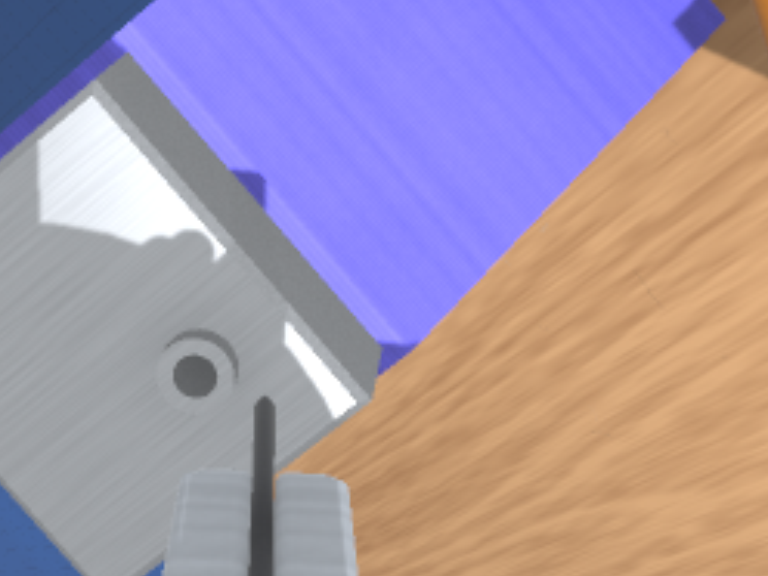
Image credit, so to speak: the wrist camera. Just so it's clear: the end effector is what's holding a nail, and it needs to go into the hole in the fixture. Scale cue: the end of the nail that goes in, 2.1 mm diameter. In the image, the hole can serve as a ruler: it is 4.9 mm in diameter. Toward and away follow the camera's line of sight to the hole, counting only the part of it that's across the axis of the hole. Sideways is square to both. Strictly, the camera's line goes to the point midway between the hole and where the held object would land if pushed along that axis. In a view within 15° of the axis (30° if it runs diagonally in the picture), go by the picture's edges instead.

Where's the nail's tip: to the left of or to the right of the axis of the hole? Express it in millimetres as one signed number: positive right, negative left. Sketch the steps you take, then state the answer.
Tip at (265, 396), hole at (195, 376)
Gap along the axis ≈ 9.8 mm
Pushed straight in, it lands at (276, 365)
Its miss has a component of 70.6 px right
Scale that way ≈ 9.34 px/mm
Offset = 70.6 / 9.34 = 7.6 mm
Final answer: +7.6

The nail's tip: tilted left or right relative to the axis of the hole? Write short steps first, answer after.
Tip at (265, 396)
30 mm back along its center line: (262, 520)
If it were straight, that would be at (222, 516)
The difference has a component of 38.4 px right
At about 11.67 px/mm, that's 38.4 / 11.67 = 3.3 mm
Its rear end leans asin(3.3 / 30) = 6° that way, so its tip points left
Final answer: Left

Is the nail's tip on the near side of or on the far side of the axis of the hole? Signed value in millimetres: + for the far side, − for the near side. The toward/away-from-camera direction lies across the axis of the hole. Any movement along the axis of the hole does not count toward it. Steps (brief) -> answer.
Tip at (265, 396), hole at (195, 376)
Gap along the axis ≈ 9.8 mm
Pushed straight in, it lands at (276, 365)
Its miss has a component of 41.8 px to the near side
Scale that way ≈ 8.81 px/mm
Offset = 41.8 / 8.81 = 4.7 mm
Final answer: -4.7
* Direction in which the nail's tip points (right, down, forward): [0.00, -0.21, 0.98]
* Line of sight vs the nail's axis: 20 degrees
